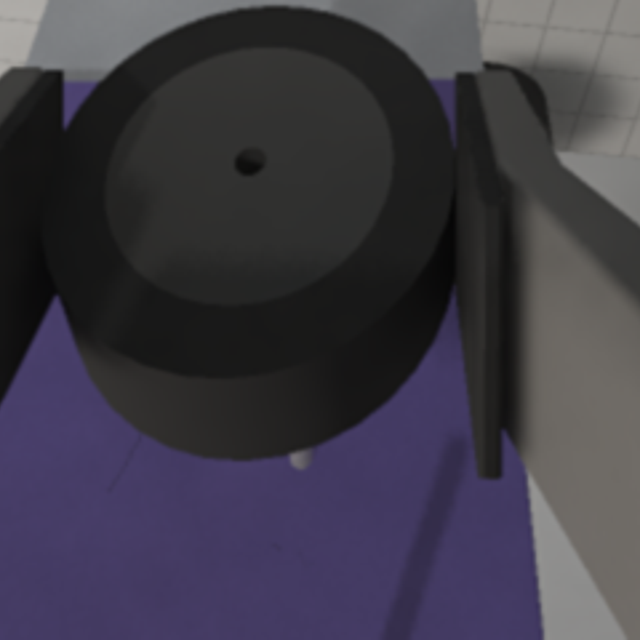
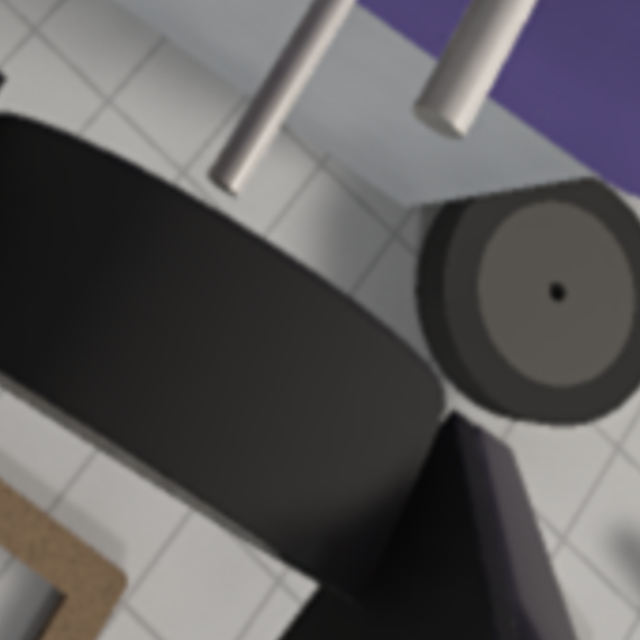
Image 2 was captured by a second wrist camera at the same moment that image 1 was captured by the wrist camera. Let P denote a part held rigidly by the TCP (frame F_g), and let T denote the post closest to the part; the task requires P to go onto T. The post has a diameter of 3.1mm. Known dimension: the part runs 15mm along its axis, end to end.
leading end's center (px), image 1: x=265, y=248
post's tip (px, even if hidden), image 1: x=284, y=279
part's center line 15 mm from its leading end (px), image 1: x=250, y=162
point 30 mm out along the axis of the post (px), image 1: x=267, y=103
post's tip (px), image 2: x=221, y=186
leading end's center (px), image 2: x=205, y=255
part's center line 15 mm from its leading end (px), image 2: x=104, y=441
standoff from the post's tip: 5 mm
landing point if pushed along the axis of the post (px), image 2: x=238, y=199
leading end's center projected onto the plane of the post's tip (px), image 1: x=268, y=274

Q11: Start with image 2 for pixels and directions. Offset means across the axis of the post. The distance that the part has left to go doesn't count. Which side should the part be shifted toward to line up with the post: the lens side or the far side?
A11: the lens side

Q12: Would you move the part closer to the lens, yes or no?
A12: Yes

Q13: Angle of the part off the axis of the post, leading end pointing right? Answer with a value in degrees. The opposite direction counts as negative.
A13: -2

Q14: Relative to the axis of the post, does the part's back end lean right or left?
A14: right

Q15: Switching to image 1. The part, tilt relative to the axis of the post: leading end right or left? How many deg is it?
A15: right, 2°
